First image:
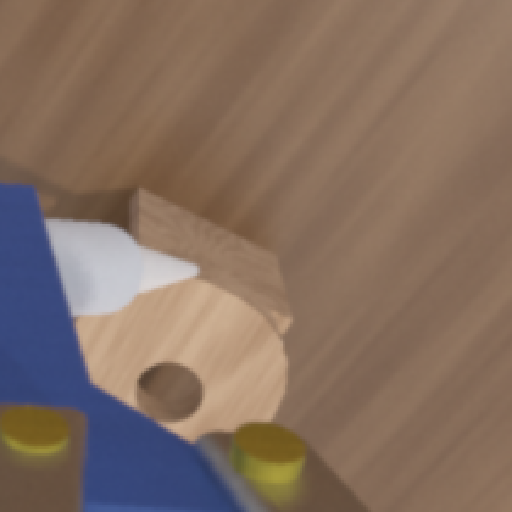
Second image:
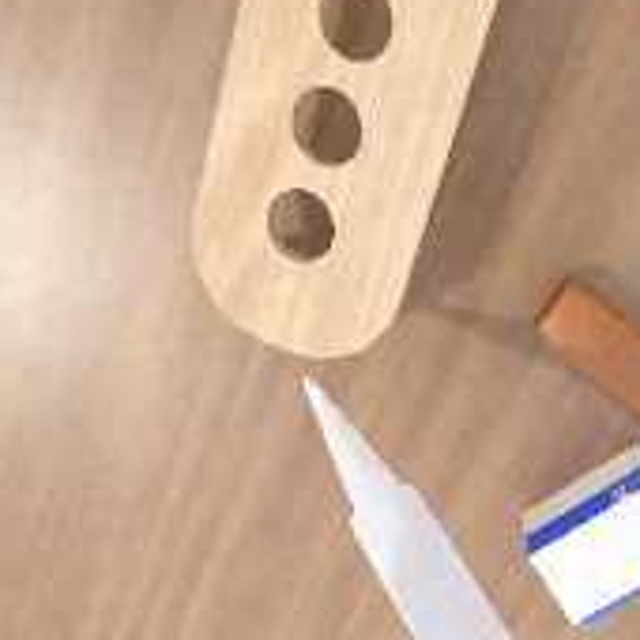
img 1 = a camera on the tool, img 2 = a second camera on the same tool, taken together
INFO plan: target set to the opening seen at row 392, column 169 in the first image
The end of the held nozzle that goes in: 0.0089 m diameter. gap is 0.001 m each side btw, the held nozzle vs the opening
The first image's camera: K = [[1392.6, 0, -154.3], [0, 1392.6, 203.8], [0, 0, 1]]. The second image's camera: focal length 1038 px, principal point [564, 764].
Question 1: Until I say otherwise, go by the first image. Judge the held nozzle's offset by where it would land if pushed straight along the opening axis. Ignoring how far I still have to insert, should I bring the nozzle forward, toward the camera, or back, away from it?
I should bring it back.
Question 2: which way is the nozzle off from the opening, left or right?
right
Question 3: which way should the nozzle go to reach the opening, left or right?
left
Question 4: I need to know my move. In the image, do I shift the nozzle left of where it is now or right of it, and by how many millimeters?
Left of it, 4.9 mm
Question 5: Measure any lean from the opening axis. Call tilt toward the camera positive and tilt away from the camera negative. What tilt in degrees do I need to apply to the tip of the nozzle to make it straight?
+23.3°
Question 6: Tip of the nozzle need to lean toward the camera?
Yes
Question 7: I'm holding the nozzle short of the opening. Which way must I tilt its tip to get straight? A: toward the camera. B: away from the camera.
A
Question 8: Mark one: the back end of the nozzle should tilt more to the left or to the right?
right
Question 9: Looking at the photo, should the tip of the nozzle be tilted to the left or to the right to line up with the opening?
To the left.
